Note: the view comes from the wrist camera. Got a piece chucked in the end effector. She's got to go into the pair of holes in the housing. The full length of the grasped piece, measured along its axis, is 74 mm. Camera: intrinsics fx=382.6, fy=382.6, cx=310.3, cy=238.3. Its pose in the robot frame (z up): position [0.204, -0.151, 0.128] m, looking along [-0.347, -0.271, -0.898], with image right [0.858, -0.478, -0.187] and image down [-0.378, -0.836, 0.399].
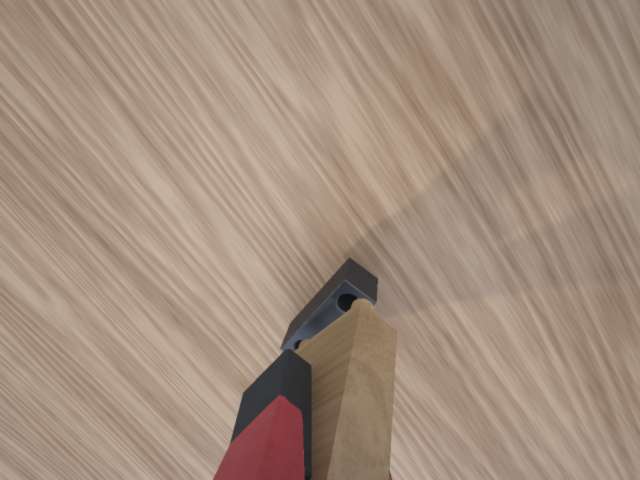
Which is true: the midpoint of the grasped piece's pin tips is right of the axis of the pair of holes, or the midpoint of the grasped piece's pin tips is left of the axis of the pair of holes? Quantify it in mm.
right, 3.2 mm
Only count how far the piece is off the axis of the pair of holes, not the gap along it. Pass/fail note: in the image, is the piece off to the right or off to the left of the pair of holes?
Off to the right
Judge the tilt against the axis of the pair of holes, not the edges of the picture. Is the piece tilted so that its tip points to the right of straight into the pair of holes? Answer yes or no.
yes
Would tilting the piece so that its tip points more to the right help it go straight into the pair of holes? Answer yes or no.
no
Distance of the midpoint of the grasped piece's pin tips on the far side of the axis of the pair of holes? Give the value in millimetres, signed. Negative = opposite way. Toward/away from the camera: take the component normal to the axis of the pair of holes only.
-6.4
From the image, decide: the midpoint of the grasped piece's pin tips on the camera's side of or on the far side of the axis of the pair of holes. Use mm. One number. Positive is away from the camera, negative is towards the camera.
-6.4
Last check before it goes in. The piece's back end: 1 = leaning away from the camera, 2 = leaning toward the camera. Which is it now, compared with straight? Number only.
1
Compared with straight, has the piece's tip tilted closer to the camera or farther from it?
Closer to the camera.
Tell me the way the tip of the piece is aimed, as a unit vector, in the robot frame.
[0.07, 0.04, -1.00]
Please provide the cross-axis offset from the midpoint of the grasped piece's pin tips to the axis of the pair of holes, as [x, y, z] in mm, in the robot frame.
[-6.5, -3.0, 0.0]
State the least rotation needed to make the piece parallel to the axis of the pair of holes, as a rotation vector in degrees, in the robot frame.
[-2, 4, 0]
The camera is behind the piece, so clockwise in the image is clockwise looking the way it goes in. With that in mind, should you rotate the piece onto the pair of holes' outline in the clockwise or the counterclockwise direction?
Rotate it in the counterclockwise direction.
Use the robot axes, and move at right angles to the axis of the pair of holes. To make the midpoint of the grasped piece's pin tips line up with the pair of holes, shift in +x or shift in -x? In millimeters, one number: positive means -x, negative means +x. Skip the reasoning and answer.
6.5
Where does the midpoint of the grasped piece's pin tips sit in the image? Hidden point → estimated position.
[334, 326]
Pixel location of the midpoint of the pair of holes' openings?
[325, 327]
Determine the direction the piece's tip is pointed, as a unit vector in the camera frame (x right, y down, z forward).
[0.23, -0.45, 0.86]
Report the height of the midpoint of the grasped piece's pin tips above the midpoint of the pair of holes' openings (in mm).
6.6 mm
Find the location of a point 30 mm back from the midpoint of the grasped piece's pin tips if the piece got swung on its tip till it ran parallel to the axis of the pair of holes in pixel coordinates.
[320, 395]
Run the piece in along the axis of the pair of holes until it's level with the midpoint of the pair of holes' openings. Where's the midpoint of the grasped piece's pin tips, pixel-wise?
[337, 315]
